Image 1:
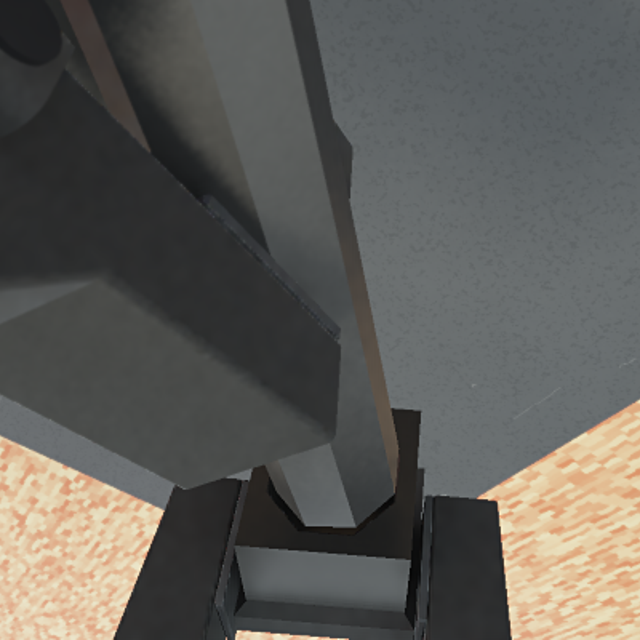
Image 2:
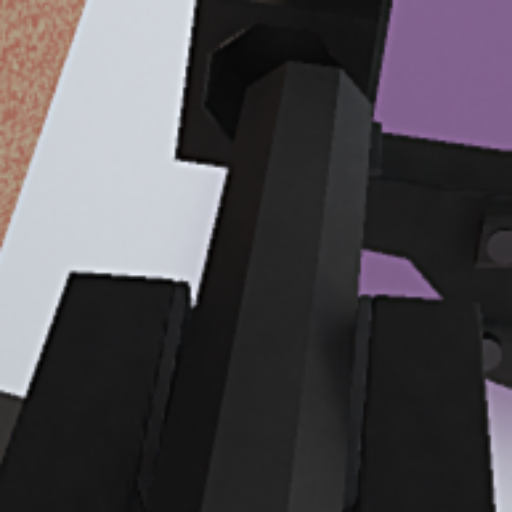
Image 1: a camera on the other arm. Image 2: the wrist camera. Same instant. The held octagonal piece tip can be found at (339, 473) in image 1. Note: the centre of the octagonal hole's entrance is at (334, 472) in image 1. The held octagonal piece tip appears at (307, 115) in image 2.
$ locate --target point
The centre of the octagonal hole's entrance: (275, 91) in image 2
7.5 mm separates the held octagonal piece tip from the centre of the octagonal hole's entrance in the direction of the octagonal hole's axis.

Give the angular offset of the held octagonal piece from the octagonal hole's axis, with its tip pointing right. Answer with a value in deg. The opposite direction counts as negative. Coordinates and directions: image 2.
-3

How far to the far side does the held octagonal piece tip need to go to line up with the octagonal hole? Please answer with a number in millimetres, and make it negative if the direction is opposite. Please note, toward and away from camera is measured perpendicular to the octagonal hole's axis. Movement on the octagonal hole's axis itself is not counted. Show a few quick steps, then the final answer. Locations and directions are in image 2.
Image 2: tip at (307, 115), octagonal hole at (275, 91)
Image 1: tip at (339, 473), octagonal hole at (334, 472)
Let g be the gap along the axis, d the offset away from image 2's camera, and s the offset to the right in image 2
s ≈ 4.1 mm
In image 2 it looks 1.4 mm out along the axis: 0.41 g + 0.91 d - 0.03 s = 1.4
In image 1 it looks 0.6 mm across the axis (right is positive): -0.97 d - 0.26 s = 0.6
Solving: g = 7.5 mm, d = -1.7 mm
Answer: 1.7

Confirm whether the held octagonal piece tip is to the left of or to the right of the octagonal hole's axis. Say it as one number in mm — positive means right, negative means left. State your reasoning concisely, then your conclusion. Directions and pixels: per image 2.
Tip at (307, 115), octagonal hole at (275, 91)
Gap along the axis ≈ 7.5 mm
Pushed straight in, it lands at (313, 87)
Its miss has a component of 36.1 px right
Scale that way ≈ 8.83 px/mm
Offset = 36.1 / 8.83 = 4.1 mm
Answer: 4.1

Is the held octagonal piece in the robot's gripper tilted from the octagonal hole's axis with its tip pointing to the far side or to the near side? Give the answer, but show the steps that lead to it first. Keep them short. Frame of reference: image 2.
If it were straight, the held octagonal piece would be seen about 25° from end-on
It's seen about 33° from end-on
Its back end leans 33 - 25 = 8° to the far side, so its tip points to the near side
Answer: near side
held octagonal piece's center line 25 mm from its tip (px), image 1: (298, 340)
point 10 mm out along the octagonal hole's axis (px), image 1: (333, 428)
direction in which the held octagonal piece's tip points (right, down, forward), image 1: [0.08, 0.70, 0.71]
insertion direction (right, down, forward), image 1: [-0.07, 0.72, 0.69]
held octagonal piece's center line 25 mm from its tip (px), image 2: (283, 267)
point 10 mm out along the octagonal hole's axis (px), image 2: (263, 129)
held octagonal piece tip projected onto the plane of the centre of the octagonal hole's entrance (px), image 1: (340, 505)

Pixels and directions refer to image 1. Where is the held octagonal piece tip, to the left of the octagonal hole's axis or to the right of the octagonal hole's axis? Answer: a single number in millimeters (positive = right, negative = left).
0.6

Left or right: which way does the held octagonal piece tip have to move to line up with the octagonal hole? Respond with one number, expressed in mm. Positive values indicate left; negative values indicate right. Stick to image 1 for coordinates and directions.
0.6
